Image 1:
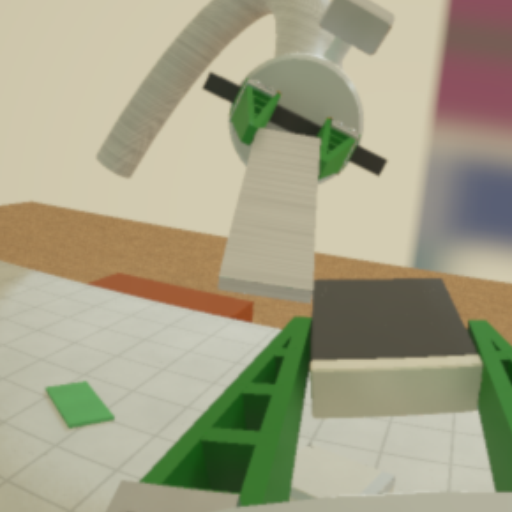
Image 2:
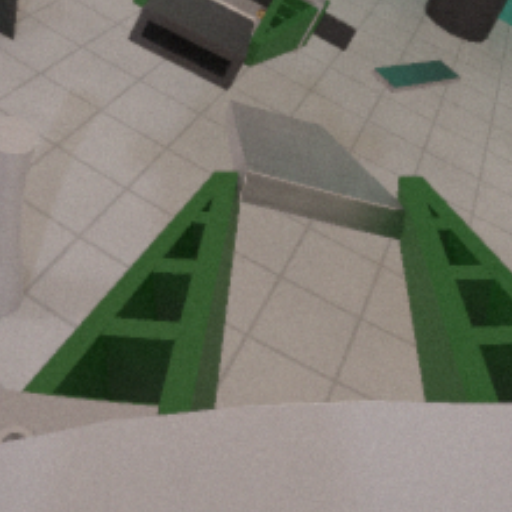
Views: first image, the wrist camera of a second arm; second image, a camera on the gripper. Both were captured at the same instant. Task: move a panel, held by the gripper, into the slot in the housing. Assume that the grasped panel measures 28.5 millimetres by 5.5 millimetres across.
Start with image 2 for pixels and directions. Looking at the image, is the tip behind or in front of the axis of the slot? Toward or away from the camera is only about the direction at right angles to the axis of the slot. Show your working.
Image 2: tip at x=273, y=121, slot at x=186, y=49
Image 1: tip at x=265, y=290, slot at x=378, y=299
Let g be the gap along the axis, d the offset away from image 2's camera, and s the offset to the right in image 2
s ≈ 31.4 mm
In image 2 it looks 8.1 mm out along the axis: 0.35 g + 0.92 d - 0.18 s = 8.1
In image 1 it looks 8.9 mm out along the axis: 0.45 g - 0.82 d + 0.36 s = 8.9
Solving: g = 12.9 mm, d = 10.0 mm
=> behind
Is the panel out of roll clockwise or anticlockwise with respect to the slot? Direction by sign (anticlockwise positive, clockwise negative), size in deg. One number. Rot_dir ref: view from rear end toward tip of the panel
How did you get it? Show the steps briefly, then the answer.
Across its tip, its midline runs from x=270, y=130 to x=275, y=112
Matched to the slot, that would run from x=269, y=129 to x=277, y=113
So it's rolled about 11° anticlockwise
=> 11
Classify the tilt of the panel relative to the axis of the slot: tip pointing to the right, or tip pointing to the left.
left
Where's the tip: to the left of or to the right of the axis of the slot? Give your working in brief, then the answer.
Tip at x=273, y=121, slot at x=186, y=49
Gap along the axis ≈ 13.0 mm
Pushed straight in, it lands at x=275, y=104
Its miss has a component of 100.6 px to the right
Scale that way ≈ 3.21 px/mm
Offset = 100.6 / 3.21 = 31.3 mm
=> right
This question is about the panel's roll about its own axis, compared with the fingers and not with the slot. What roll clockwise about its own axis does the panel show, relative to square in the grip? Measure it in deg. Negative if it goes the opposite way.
15
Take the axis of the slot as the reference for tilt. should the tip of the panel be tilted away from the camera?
no
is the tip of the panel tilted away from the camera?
yes
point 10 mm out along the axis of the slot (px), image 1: x=375, y=284
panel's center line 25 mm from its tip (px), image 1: x=271, y=239
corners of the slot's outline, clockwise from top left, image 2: x=148, y=19, x=232, y=62, x=223, y=78, x=140, y=36
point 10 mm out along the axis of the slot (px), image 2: x=180, y=59
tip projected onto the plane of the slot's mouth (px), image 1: x=260, y=310
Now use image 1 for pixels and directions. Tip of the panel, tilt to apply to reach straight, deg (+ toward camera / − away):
17°
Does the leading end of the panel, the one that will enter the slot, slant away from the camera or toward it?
away
